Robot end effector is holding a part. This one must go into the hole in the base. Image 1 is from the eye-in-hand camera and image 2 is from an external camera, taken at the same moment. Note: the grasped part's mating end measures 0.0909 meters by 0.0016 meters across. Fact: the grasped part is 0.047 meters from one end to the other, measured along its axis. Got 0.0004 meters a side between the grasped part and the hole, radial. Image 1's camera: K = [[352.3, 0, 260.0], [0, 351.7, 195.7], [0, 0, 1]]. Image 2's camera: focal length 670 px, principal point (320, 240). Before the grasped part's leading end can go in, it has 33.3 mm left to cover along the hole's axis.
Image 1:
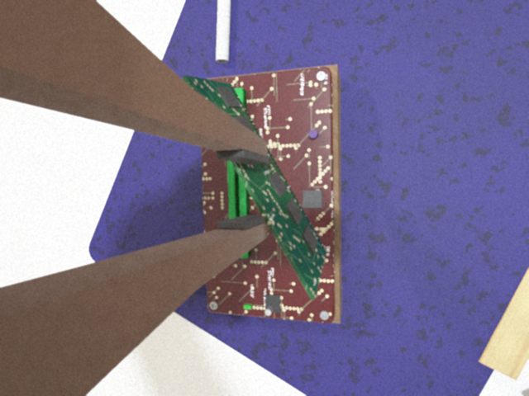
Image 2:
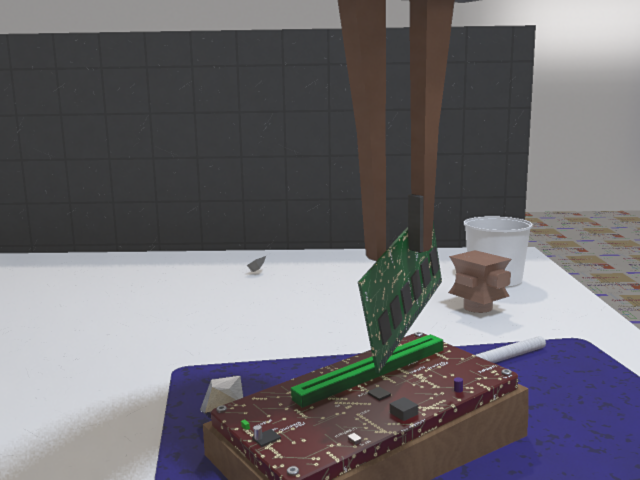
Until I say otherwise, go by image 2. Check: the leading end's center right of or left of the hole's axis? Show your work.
Leading end at (412, 322), hole at (371, 362)
Gap along the axis ≈ 33.3 mm
Pushed straight in, it lands at (414, 382)
Its miss has a component of 42.4 px right
Scale that way ≈ 1.86 px/mm
Offset = 42.4 / 1.86 = 22.8 mm
So: right
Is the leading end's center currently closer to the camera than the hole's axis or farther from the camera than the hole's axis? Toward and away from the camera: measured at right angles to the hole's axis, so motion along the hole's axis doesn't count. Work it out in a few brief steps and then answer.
Image 2: leading end at (412, 322), hole at (371, 362)
Image 1: leading end at (278, 169), hole at (236, 174)
Let g be the gap along the axis, d the offset away from image 2's camera, and s the offset to the right in image 2
s ≈ 22.8 mm
In image 2 it looks 18.6 mm out along the axis: 0.9 g + 0.44 d - 0.01 s = 18.6
In image 1 it looks -1.5 mm across the axis (down is positive): -0.64 d - 0.77 s = -1.5
Solving: g = 33.2 mm, d = -25.1 mm
So: closer
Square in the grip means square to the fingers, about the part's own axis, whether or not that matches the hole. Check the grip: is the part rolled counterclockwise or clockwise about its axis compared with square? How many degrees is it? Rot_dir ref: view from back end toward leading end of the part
counterclockwise, 27°
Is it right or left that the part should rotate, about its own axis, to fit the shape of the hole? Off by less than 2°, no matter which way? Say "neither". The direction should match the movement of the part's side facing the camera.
left
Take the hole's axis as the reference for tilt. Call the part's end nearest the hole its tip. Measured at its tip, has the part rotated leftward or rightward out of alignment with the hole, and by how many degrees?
Rightward, 7°
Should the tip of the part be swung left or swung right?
It should be swung left.
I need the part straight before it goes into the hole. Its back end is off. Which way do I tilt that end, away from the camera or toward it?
Away from the camera.
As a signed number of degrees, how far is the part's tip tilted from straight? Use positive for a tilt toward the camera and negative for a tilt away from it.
-6°
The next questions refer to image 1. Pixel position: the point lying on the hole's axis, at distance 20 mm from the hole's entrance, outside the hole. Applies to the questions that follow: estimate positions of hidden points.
(223, 175)
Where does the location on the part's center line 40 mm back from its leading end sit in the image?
(255, 187)
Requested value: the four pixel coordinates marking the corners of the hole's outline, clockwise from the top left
(232, 98), (235, 98), (240, 248), (236, 248)
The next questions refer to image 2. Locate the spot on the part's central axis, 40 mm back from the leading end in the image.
(400, 251)
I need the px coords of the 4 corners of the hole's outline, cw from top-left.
(303, 387), (428, 338), (431, 339), (306, 388)
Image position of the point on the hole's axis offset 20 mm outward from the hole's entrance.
(369, 329)
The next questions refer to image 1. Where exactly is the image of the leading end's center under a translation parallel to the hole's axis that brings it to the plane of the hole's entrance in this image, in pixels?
(292, 169)
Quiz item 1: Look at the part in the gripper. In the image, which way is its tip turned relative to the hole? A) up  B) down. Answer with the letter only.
A
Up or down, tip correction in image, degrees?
Down 9°
